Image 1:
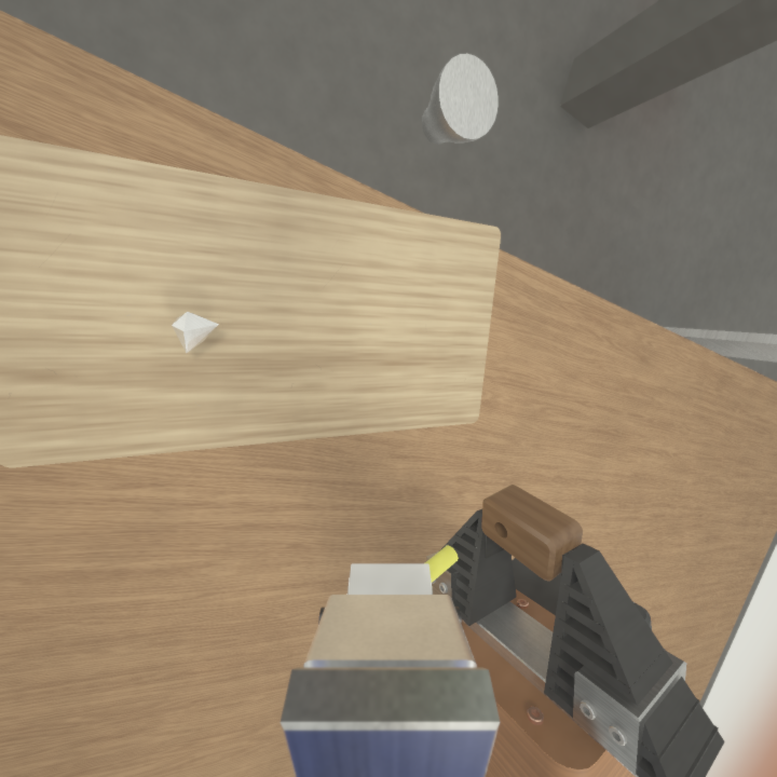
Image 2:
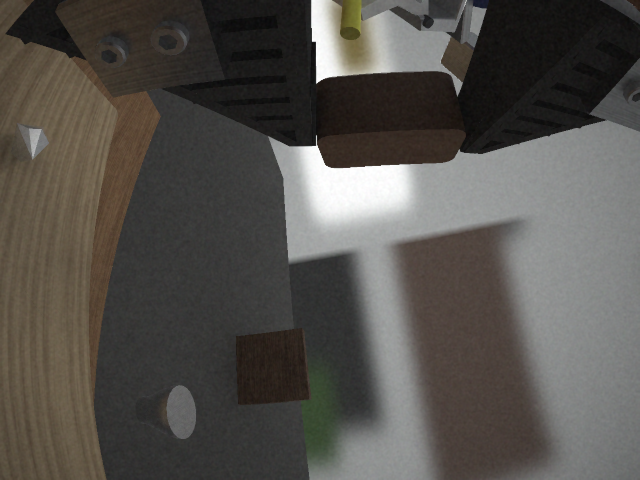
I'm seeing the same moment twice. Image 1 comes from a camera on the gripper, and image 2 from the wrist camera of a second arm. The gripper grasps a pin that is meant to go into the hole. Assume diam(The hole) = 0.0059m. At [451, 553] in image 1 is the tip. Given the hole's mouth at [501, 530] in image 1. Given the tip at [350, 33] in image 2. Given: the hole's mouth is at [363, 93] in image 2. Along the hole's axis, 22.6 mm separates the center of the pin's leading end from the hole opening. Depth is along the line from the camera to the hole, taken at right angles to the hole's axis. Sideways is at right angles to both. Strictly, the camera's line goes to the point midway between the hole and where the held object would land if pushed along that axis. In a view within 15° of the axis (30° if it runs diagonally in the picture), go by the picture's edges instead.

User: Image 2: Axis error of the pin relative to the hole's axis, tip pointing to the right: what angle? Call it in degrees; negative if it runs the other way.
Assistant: -7

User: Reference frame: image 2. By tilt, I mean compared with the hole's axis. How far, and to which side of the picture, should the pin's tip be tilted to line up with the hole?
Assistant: 7° to the right

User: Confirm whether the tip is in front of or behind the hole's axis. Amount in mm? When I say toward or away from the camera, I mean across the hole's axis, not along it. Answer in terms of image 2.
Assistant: behind, 1 mm
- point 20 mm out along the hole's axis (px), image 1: [460, 554]
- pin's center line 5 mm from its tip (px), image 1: [441, 561]
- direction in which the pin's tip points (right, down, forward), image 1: [0.77, -0.30, 0.57]
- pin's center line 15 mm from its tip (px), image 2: [352, 1]
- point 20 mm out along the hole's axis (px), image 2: [356, 36]
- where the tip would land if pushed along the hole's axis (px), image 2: [356, 95]
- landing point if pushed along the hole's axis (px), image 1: [497, 525]
